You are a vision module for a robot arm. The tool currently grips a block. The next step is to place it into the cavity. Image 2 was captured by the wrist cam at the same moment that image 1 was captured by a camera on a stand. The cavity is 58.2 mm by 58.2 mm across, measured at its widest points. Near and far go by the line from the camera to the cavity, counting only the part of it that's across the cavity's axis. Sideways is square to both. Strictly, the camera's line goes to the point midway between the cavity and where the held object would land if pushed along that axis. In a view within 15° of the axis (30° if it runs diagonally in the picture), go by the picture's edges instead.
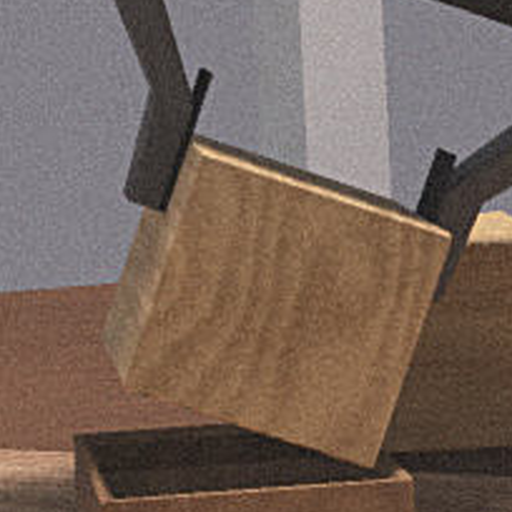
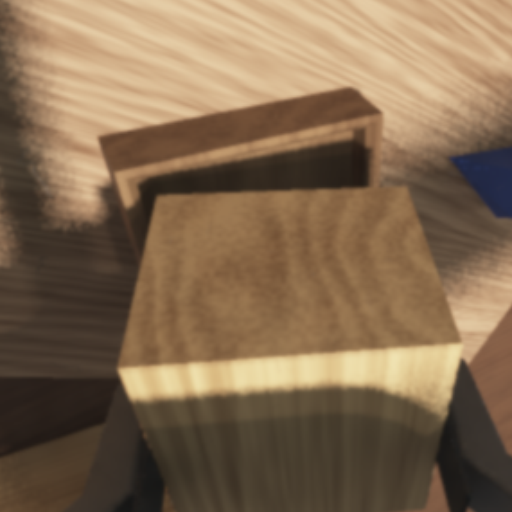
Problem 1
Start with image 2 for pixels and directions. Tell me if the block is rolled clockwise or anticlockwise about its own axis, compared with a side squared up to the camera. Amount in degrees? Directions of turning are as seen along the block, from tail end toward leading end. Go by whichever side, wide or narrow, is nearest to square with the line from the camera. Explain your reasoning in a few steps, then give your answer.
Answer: Across its leading end, its midline runs from (181, 291) to (397, 279)
Square to the camera, that would run from (181, 291) to (397, 279)
So it's rolled about 0°
=> 0 degrees
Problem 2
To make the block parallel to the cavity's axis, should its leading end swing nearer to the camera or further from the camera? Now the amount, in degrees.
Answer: Nearer, 10 degrees
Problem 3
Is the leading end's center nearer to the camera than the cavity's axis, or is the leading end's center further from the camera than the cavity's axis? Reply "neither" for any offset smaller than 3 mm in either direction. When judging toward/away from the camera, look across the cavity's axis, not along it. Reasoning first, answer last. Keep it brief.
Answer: Image 2: leading end at (291, 285), cavity at (273, 253)
Image 1: leading end at (229, 399), cavity at (233, 455)
Let g be the gap along the axis, d the offset away from image 2's camera, and s the offset to the right in image 2
s ≈ -0.7 mm
In image 2 it looks 9.4 mm out along the axis: 0.67 g + 0.74 d = 9.4
In image 1 it looks 12.3 mm out along the axis: 0.97 g + 0.2 d - 0.12 s = 12.3
Solving: g = 12.3 mm, d = 1.6 mm
=> neither
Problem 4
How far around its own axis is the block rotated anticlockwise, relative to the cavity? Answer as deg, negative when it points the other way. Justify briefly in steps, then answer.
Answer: Across its leading end, its midline runs from (181, 291) to (397, 279)
Matched to the cavity, that would run from (181, 292) to (397, 278)
So it's rolled about 1° clockwise
=> -1
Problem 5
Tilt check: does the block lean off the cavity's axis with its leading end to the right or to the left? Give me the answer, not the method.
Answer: Right
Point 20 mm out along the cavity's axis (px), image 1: (228, 366)
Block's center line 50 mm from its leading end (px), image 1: (301, 188)
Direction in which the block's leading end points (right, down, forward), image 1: [-0.32, 0.95, 0.02]
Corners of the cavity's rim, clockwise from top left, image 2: (137, 184), (369, 130), (362, 299), (188, 361)
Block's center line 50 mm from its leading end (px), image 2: (302, 444)
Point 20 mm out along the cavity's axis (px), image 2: (304, 297)
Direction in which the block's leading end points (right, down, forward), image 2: [-0.14, -0.70, 0.70]
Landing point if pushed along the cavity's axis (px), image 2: (273, 258)
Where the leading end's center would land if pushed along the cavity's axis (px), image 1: (232, 453)
